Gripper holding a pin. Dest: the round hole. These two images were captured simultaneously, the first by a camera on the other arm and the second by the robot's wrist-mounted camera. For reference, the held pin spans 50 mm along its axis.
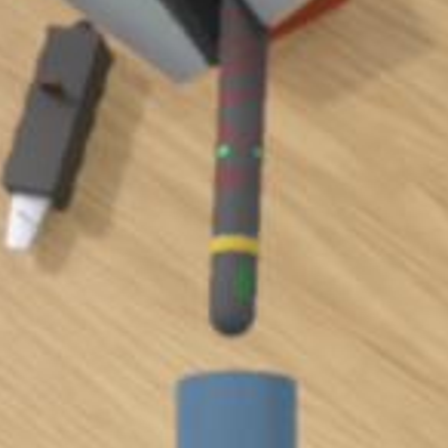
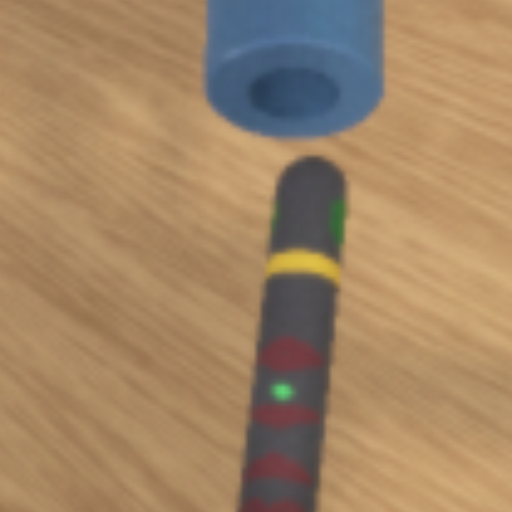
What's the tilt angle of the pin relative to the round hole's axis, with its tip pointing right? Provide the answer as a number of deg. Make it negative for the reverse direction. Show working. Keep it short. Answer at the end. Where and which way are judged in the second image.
Tip at (315, 161)
30 mm back along its center line: (278, 496)
If it were straight, that would be at (308, 498)
The difference has a component of 29.8 px left
At about 12.85 px/mm, that's 29.8 / 12.85 = 2.3 mm
Its tail end leans asin(2.3 / 30) = 4° that way, so its tip points right
=> +4
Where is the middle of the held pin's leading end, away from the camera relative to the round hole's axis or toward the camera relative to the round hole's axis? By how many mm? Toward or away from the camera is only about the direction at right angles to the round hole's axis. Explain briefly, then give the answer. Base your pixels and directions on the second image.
The second image: tip at (315, 161), round hole at (293, 94)
The first image: tip at (230, 336), round hole at (235, 381)
Let g be the gap along the axis, d the offset away from the second image's camera, and s the offset to the right in the second image
s ≈ 1.9 mm
In the second image it looks 5.5 mm out along the axis: 0.84 g + 0.54 d = 5.5
In the first image it looks -0.6 mm across the axis (right is positive): 0.78 d - 0.62 s = -0.6
Solving: g = 6.1 mm, d = 0.7 mm
=> 0.7 mm away
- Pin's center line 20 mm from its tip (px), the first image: (238, 176)
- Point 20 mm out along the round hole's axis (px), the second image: (288, 307)
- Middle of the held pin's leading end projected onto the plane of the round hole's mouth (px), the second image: (316, 99)
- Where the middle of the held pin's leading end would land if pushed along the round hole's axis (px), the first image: (231, 384)
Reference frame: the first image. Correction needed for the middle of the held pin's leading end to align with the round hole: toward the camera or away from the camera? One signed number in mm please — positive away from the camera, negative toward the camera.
-2.0
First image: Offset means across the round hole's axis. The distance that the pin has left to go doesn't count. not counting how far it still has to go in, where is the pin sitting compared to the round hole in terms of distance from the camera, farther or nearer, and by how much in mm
farther, 2.0 mm
